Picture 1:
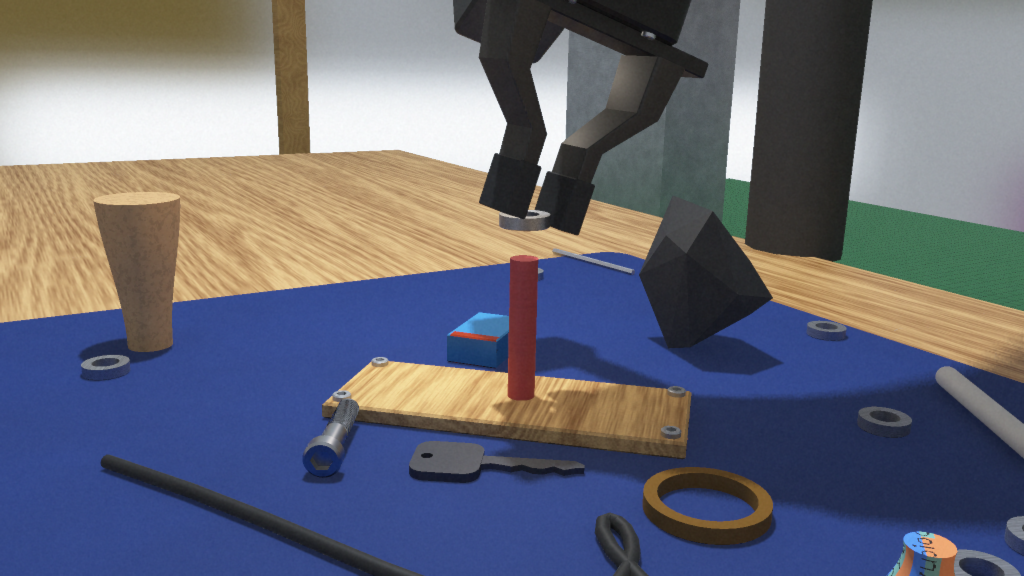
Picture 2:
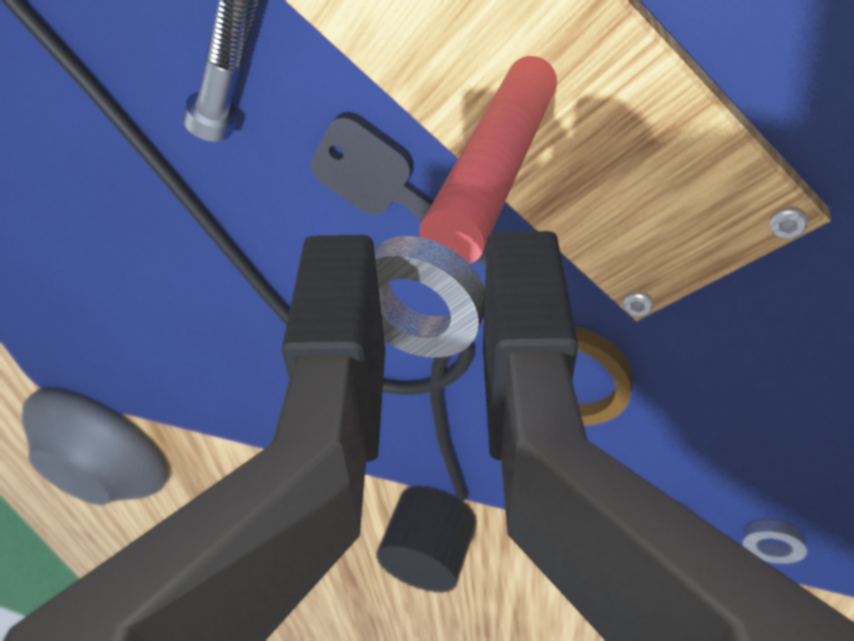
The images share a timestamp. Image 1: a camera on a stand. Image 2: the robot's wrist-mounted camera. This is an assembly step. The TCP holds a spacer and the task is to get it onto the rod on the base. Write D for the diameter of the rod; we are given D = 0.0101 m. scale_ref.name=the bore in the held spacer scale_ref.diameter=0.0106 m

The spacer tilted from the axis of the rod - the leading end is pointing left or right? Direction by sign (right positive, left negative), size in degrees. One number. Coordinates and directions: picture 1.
0.1
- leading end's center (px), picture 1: (524,226)
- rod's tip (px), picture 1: (524,258)
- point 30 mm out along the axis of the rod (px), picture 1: (526,174)
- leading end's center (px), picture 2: (424,288)
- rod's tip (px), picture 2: (451,238)
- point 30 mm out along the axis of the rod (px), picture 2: (376,386)
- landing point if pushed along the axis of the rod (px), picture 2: (450,238)
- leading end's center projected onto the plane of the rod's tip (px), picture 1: (523,258)
